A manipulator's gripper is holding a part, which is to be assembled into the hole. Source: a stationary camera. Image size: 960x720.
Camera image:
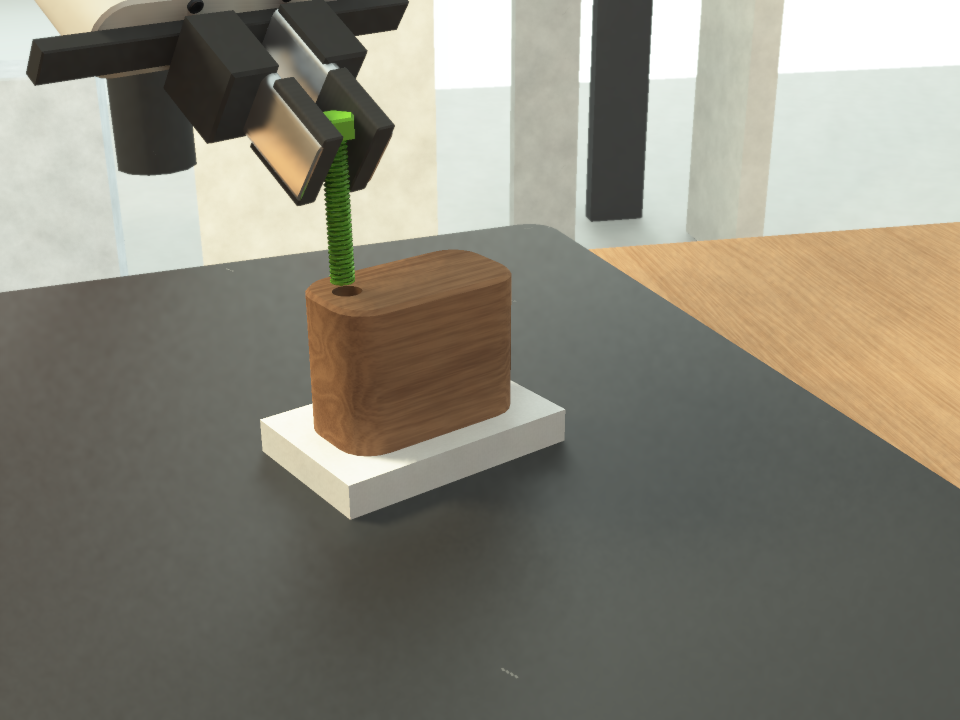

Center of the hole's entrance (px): (347, 291)
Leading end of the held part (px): (342, 281)
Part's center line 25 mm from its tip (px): (337, 203)
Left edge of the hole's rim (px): (331, 291)
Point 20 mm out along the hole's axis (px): (344, 229)
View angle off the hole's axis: 70 degrees
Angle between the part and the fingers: 56 degrees
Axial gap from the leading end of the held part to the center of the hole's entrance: 3.4 mm
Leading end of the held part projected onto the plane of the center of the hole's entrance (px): (343, 292)
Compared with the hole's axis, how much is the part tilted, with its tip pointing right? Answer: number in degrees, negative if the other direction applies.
1
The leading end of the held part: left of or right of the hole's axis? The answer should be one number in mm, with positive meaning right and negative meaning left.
-1.2
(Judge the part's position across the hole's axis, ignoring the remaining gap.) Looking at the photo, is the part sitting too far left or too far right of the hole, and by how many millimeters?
Too far left, 1.2 mm
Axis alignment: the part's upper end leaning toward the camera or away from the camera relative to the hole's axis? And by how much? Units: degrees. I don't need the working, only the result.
1 degree toward
